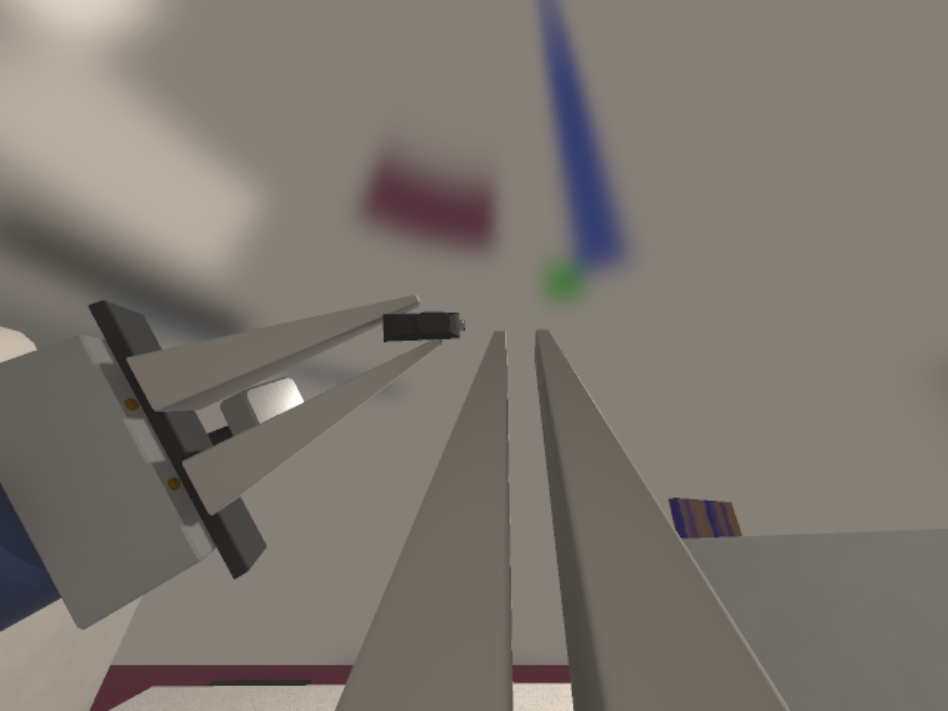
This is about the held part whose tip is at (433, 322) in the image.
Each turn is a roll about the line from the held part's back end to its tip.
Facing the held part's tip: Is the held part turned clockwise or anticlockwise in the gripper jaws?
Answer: clockwise
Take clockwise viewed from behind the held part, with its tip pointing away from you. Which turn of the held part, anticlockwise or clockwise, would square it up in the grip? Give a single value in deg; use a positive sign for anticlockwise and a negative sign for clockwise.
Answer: -24
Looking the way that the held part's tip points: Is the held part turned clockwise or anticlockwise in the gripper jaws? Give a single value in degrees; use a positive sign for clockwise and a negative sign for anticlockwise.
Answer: -24
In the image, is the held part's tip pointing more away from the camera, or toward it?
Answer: toward
